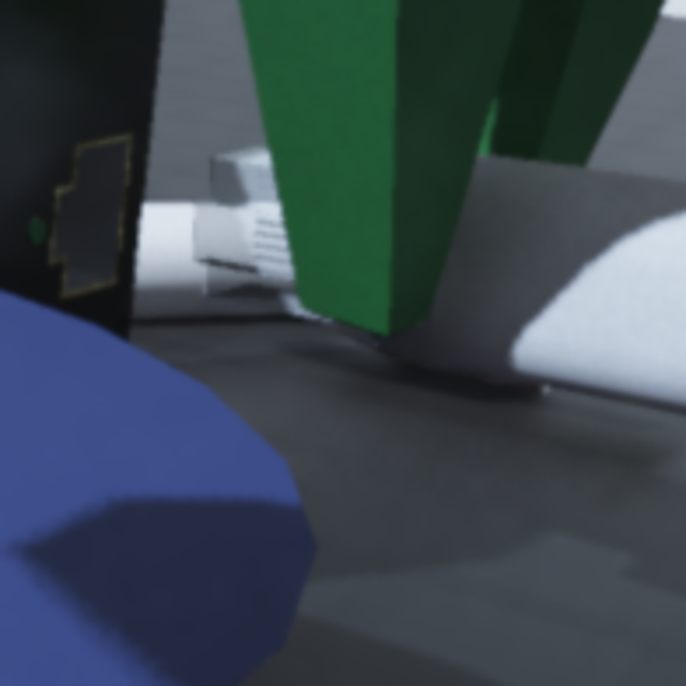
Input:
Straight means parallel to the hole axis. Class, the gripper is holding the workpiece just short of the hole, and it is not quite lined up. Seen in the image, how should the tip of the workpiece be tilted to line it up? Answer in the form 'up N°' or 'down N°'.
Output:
up 3.6°
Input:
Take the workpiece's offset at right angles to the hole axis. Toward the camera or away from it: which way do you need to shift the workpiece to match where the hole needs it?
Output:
Toward
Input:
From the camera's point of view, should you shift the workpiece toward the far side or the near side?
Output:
The near side
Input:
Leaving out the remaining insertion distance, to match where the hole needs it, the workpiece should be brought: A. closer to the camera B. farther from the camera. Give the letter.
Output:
A
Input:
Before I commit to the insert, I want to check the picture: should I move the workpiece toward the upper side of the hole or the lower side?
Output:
Move it toward the lower side in the picture.
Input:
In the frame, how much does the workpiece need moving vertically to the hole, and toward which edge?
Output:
2.2 mm, toward the bottom edge
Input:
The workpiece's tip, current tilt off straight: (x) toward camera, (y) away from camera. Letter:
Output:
y
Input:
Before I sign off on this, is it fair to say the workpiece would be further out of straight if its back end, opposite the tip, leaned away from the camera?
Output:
No
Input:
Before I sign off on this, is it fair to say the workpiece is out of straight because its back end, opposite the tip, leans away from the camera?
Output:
No
